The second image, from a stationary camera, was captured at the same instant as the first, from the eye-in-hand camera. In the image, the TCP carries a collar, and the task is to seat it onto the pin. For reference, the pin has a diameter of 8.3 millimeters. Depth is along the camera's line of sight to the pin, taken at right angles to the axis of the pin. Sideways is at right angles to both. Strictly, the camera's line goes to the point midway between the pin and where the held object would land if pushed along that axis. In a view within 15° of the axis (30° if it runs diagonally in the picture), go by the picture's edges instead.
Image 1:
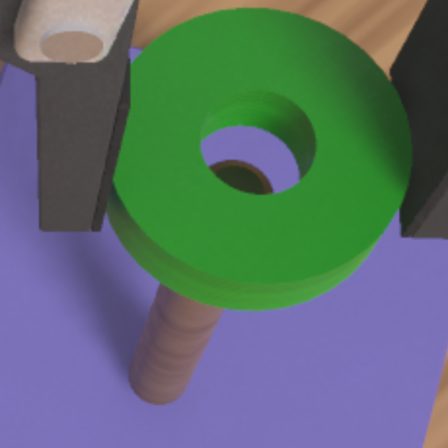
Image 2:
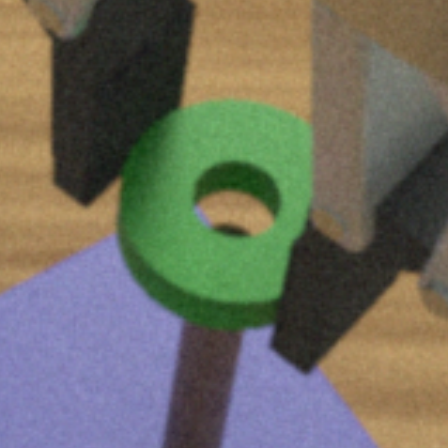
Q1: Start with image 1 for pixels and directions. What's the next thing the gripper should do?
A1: It's lined up and straight, so slide it straight on.
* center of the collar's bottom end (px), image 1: (243, 175)
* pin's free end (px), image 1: (235, 191)
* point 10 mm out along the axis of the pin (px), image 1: (254, 147)
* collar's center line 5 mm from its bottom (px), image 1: (253, 153)
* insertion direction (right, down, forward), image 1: [0.03, 0.29, 0.96]
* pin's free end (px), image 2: (228, 246)
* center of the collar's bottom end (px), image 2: (231, 229)
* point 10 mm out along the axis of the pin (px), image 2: (235, 206)
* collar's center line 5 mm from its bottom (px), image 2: (234, 209)
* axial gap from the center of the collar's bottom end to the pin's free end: 3.9 mm
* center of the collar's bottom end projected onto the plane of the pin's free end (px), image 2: (228, 245)
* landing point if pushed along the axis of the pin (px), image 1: (236, 192)
